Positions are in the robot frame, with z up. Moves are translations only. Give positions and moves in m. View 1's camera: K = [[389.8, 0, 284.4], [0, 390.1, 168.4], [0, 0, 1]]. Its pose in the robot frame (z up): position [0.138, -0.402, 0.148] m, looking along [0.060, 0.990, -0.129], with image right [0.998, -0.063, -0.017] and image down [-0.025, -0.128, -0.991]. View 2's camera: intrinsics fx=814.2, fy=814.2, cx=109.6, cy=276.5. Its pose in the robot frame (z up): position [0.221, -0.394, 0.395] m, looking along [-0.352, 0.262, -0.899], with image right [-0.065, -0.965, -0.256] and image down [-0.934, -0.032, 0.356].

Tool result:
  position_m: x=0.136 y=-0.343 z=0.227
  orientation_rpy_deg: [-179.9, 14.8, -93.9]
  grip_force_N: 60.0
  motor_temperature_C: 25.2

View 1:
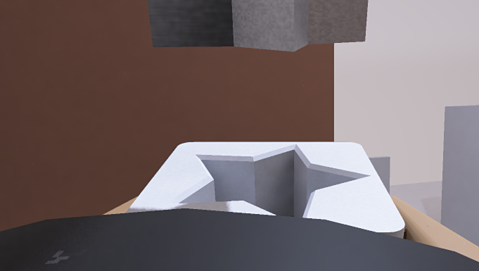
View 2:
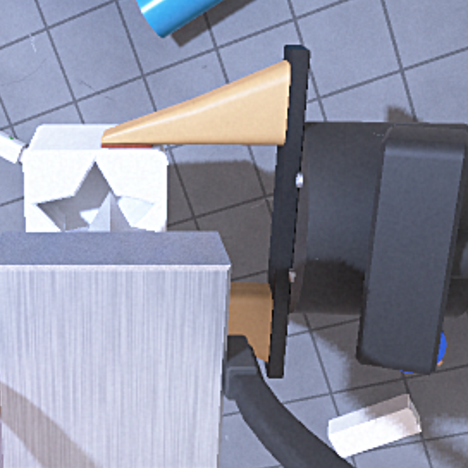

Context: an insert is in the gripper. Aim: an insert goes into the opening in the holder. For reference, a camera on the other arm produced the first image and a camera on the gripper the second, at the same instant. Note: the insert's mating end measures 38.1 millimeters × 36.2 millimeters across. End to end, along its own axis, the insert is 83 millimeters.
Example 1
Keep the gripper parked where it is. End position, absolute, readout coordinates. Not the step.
x=0.136 y=-0.343 z=0.227

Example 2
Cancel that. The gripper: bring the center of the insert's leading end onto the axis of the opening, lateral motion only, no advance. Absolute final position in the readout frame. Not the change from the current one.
x=0.137 y=-0.338 z=0.228

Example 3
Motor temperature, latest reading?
25.2 C
